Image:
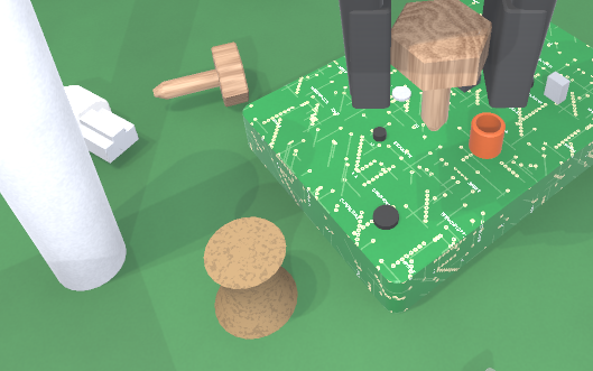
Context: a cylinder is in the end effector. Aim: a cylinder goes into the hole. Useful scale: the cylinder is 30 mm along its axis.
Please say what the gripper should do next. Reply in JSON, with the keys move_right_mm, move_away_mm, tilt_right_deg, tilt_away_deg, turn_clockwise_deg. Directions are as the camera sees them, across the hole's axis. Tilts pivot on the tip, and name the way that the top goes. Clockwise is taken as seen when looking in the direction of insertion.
{"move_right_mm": 13.5, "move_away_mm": 27.8, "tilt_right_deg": 0, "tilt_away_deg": 1, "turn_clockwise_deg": 0}
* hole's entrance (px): x=488, y=123
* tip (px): x=433, y=126
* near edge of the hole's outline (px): x=487, y=132
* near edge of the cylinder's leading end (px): x=433, y=131
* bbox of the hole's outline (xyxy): [476, 114, 501, 133]
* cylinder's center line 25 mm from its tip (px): x=439, y=44
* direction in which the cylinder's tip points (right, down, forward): [0.00, 0.75, 0.66]
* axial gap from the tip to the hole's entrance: 26 mm
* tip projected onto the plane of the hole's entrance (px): x=428, y=196
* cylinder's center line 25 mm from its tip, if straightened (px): x=440, y=42
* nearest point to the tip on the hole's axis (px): x=499, y=55
